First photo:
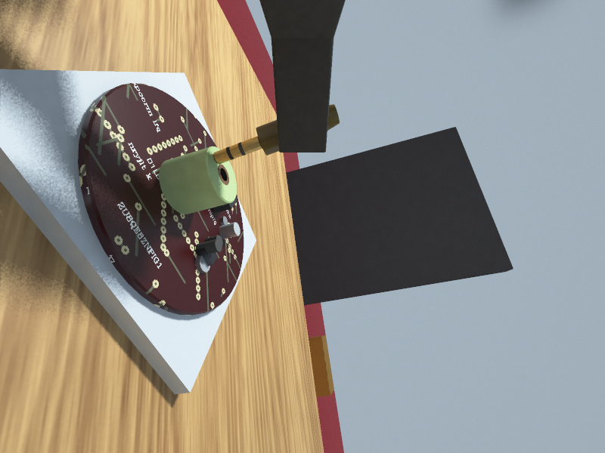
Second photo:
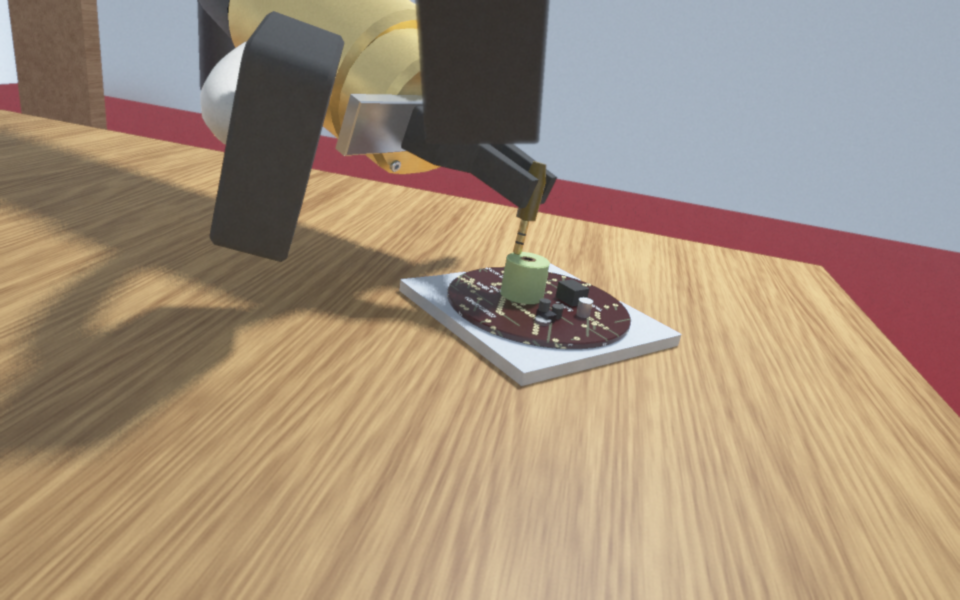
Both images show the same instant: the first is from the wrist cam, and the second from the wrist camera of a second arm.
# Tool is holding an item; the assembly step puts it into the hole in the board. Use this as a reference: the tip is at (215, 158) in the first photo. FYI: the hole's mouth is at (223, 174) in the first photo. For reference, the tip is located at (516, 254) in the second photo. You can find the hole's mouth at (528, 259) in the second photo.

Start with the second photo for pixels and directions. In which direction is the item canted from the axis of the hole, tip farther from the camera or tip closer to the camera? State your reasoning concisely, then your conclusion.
Tip at (516, 254)
30 mm back along its center line: (536, 177)
If it were straight, that would be at (529, 177)
The difference has a component of 2.0 px farther from the camera
At about 0.55 px/mm, that's 2.0 / 0.55 = 3.6 mm
Its back end leans asin(3.6 / 30) = 7° that way, so its tip points closer to the camera
So: closer

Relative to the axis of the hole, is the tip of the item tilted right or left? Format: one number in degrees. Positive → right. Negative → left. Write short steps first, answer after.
Tip at (516, 254)
30 mm back along its center line: (536, 177)
If it were straight, that would be at (529, 177)
The difference has a component of 6.1 px right
At about 2.7 px/mm, that's 6.1 / 2.7 = 2.3 mm
Its back end leans asin(2.3 / 30) = 4° that way, so its tip points left
So: -4

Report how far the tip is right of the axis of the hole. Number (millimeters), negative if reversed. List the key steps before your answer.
Tip at (516, 254), hole at (528, 259)
Gap along the axis ≈ 0.3 mm
Pushed straight in, it lands at (516, 254)
Its miss has a component of 12.3 px left
Scale that way ≈ 2.61 px/mm
Offset = 12.3 / 2.61 = 4.7 mm
So: -4.7

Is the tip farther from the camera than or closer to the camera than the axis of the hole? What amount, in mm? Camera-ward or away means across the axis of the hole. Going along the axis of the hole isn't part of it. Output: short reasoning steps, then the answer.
The second photo: tip at (516, 254), hole at (528, 259)
The first photo: tip at (215, 158), hole at (223, 174)
Let g be the gap along the axis, d the offset away from the second photo's camera, and s the offset to the right in the second photo
s ≈ -4.7 mm
In the second photo it looks 1.2 mm out along the axis: 0.95 g + 0.32 d = 1.2
In the first photo it looks -4.8 mm across the axis (down is positive): -0.86 d + 0.51 s = -4.8
Solving: g = 0.3 mm, d = 2.8 mm
So: 2.8 mm farther
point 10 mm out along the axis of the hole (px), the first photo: (255, 165)
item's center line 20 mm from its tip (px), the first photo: (282, 134)
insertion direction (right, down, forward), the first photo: [-0.95, 0.22, 0.20]
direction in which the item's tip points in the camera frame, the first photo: [-0.94, 0.32, 0.10]
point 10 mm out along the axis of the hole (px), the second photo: (532, 234)
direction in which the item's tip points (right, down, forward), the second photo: [-0.23, 0.93, 0.27]
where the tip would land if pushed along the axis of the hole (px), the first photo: (214, 159)

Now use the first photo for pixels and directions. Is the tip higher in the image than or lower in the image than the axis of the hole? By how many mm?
4.8 mm higher

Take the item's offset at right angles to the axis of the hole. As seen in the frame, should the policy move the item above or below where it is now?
Below
